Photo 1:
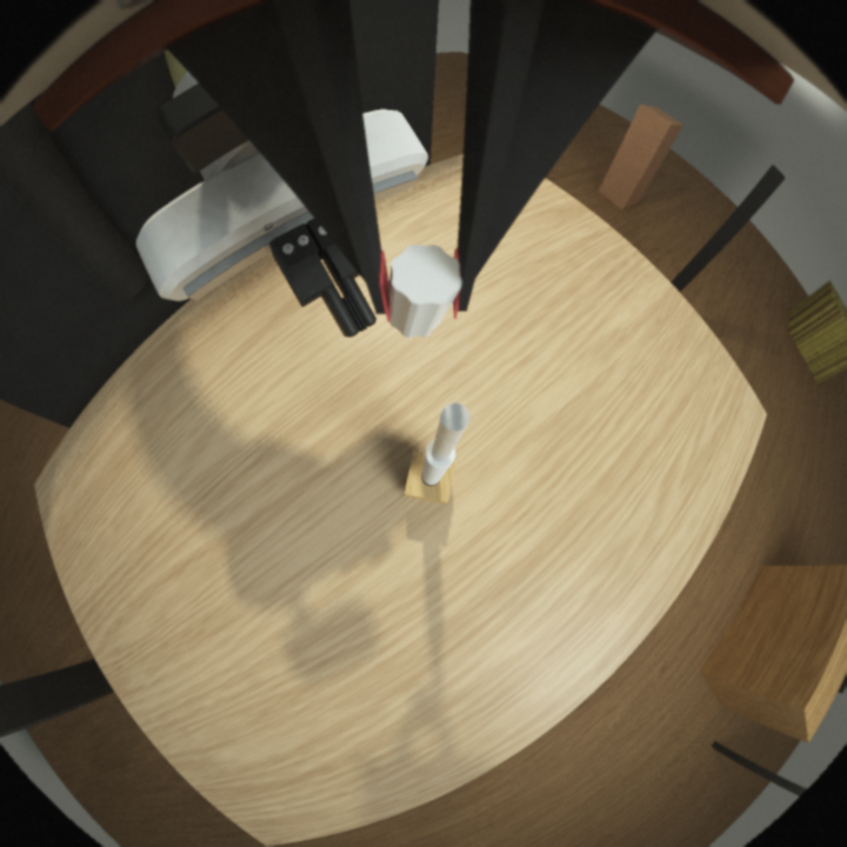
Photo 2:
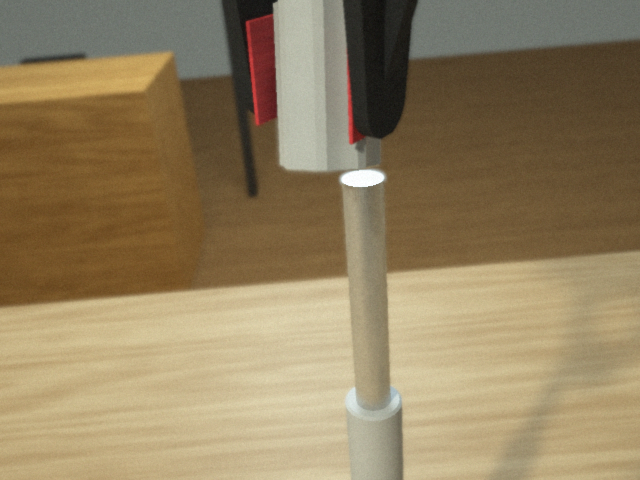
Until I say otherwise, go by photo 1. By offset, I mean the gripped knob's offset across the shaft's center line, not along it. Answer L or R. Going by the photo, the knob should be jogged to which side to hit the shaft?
R
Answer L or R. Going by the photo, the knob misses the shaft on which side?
L
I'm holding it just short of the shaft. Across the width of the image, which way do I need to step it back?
To the right.
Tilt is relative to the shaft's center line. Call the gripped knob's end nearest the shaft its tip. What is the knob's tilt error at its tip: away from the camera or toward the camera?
The tip is off by 12° away from the camera.
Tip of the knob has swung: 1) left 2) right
1
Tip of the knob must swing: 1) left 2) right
2
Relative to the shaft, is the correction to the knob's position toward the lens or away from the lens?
Toward the lens
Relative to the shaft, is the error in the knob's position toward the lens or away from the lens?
Away from the lens
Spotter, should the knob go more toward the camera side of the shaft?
Yes
